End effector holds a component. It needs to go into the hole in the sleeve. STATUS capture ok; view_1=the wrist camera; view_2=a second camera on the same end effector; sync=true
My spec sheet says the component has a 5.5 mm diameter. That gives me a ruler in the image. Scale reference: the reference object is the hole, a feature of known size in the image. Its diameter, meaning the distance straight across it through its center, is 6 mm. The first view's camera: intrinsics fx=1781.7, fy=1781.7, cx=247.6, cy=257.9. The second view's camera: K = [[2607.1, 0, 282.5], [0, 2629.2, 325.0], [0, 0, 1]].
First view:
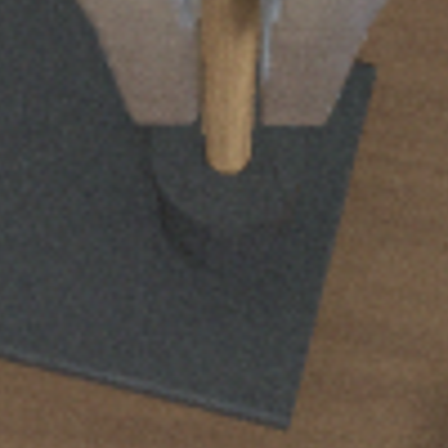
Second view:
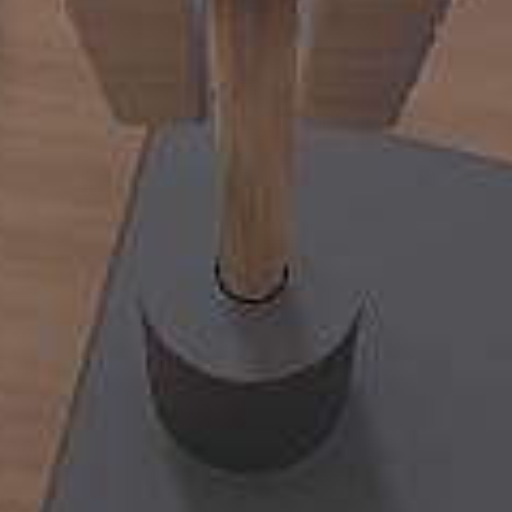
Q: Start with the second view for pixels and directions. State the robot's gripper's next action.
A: It's lined up and straight, so guide it straight in.
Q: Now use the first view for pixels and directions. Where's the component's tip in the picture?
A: (227, 151)
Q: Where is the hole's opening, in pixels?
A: (227, 150)
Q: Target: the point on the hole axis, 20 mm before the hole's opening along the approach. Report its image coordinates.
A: (228, 104)
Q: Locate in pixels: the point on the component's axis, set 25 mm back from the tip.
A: (228, 93)
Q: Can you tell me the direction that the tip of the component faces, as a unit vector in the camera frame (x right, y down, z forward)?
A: [-0.02, 0.19, 0.98]
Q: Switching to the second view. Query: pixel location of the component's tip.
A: (251, 267)
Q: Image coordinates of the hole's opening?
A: (251, 270)
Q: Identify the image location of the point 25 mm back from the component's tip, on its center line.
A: (253, 159)
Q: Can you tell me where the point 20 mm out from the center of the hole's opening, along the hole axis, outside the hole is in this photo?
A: (253, 187)
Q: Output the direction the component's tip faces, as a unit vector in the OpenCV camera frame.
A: [-0.02, 0.29, 0.96]
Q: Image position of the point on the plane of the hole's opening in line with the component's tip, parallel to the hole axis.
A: (251, 268)
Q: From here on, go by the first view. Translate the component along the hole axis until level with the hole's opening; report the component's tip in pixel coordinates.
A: (227, 151)
